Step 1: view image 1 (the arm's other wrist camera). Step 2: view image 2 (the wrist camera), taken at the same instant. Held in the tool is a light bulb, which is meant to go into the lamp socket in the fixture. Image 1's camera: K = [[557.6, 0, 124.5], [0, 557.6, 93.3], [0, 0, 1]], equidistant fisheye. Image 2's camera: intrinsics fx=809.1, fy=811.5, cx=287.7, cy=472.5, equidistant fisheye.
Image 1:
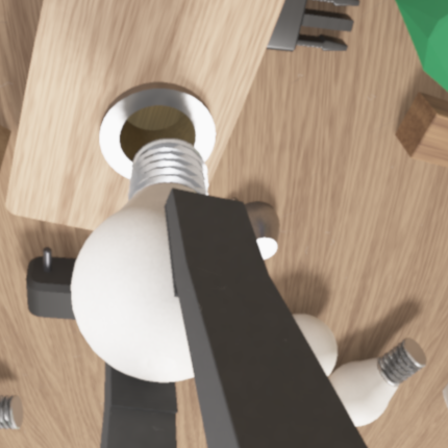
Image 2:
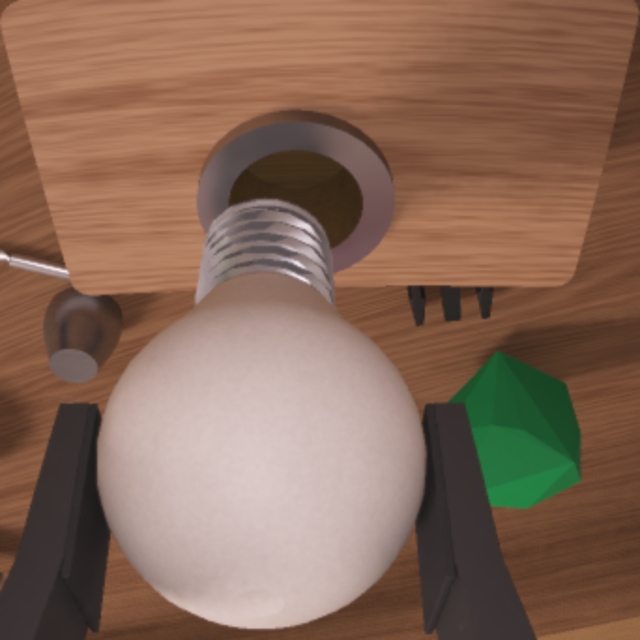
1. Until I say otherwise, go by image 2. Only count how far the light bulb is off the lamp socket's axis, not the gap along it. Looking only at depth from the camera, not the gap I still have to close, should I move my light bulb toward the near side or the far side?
Toward the near side.

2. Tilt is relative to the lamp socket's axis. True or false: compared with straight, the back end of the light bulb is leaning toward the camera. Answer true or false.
true

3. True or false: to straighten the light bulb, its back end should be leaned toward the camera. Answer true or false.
false
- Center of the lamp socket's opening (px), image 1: (157, 138)
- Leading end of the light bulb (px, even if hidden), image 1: (169, 167)
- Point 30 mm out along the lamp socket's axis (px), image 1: (163, 194)
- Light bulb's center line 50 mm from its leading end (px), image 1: (165, 273)
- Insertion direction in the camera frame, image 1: [-0.01, -0.50, 0.87]
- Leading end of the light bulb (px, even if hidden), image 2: (267, 249)
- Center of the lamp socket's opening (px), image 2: (295, 206)
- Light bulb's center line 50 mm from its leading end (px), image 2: (262, 433)
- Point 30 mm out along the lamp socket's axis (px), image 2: (297, 307)
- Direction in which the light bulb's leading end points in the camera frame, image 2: [0.00, -0.76, 0.64]
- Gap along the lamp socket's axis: 7.3 mm
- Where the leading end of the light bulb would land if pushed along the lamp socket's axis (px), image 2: (267, 227)
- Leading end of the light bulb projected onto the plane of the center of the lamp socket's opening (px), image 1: (167, 155)
